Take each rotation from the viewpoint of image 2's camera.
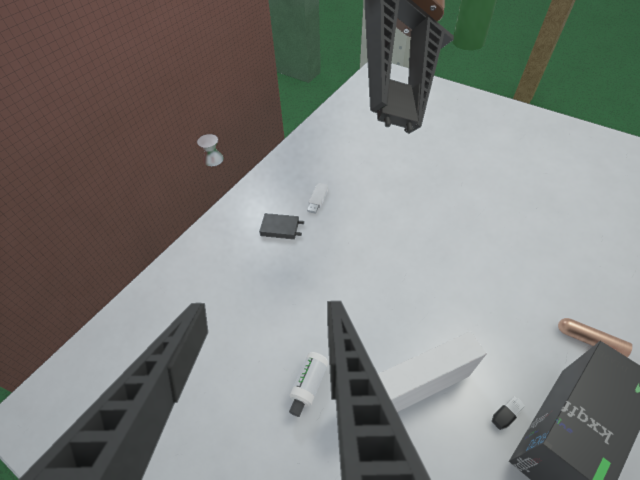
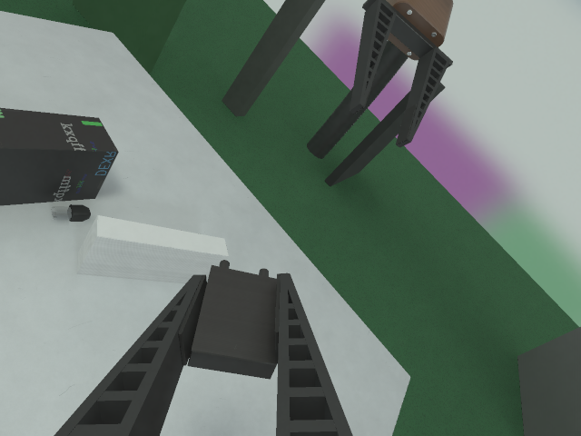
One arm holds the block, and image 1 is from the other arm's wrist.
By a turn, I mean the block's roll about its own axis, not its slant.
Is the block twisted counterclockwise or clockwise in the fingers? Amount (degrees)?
clockwise, 17 degrees
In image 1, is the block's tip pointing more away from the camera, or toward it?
toward
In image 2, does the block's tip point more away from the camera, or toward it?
away
